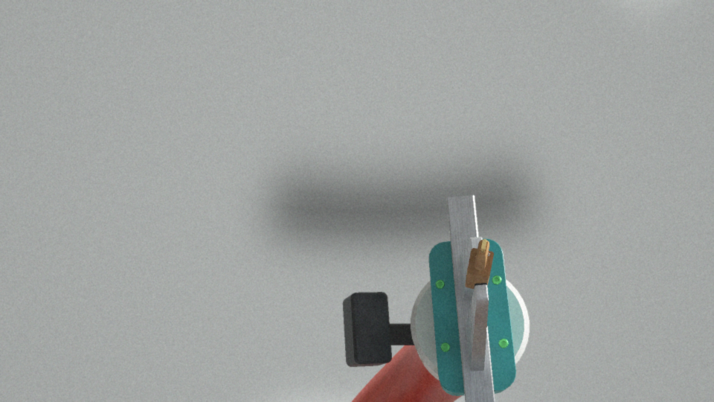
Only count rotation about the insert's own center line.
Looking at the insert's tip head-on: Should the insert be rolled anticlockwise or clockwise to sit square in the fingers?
anticlockwise
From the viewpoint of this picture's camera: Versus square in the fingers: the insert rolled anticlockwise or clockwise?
clockwise
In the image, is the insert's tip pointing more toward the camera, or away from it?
toward
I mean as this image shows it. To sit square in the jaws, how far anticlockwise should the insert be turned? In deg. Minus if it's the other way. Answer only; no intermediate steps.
16
